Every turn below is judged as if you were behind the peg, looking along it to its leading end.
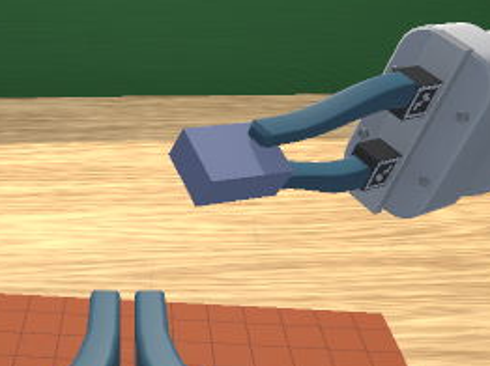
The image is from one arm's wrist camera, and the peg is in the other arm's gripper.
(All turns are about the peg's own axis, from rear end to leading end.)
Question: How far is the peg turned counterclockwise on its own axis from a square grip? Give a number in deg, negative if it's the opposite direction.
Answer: 13
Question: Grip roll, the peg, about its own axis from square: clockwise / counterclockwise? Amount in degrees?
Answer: 13 deg counterclockwise
